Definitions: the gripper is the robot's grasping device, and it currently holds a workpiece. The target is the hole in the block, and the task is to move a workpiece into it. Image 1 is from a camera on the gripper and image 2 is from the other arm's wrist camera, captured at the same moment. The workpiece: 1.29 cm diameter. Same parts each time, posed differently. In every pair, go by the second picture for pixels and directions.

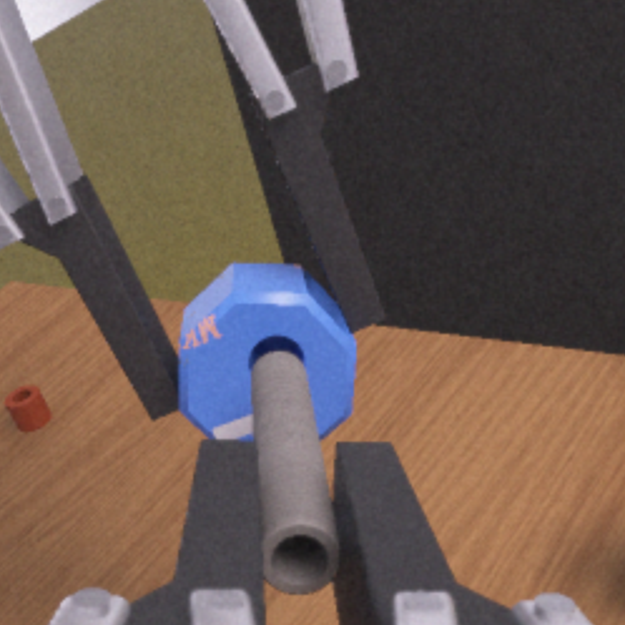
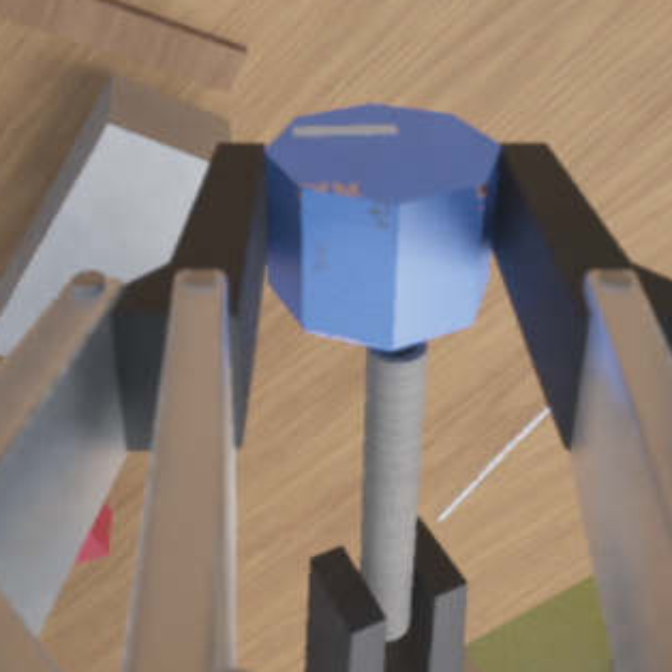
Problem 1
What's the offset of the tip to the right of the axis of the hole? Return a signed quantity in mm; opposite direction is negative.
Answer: 0.0

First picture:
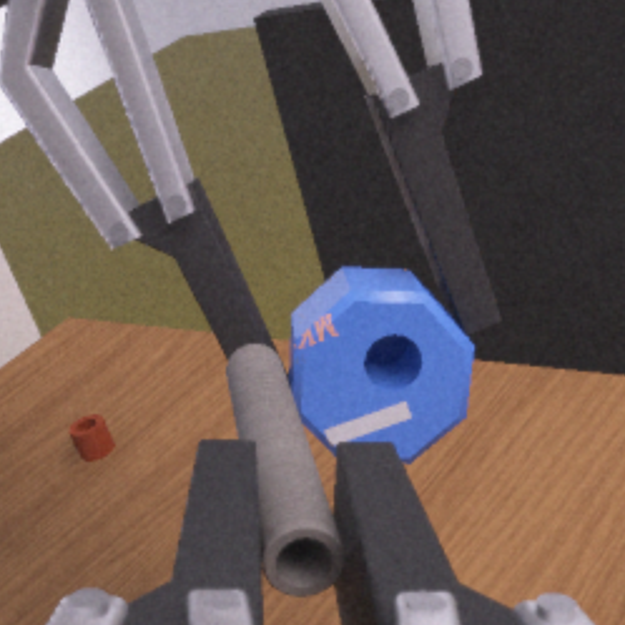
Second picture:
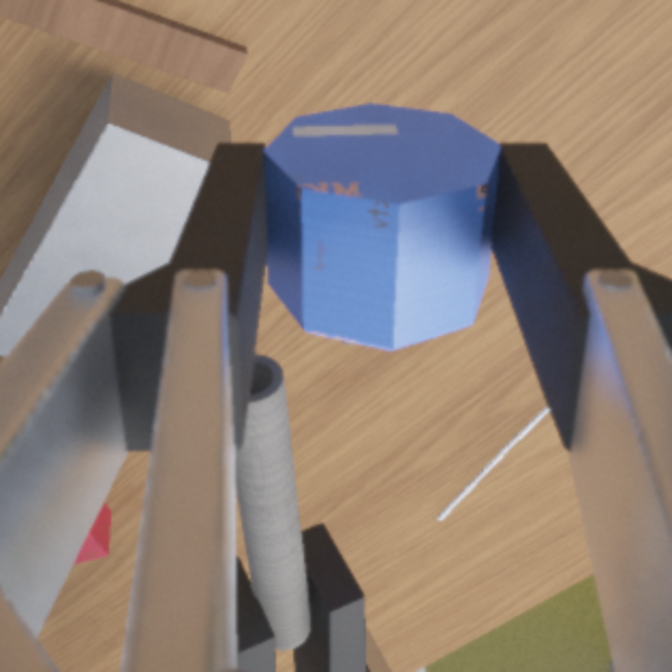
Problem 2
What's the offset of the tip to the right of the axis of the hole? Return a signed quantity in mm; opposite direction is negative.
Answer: -29.6
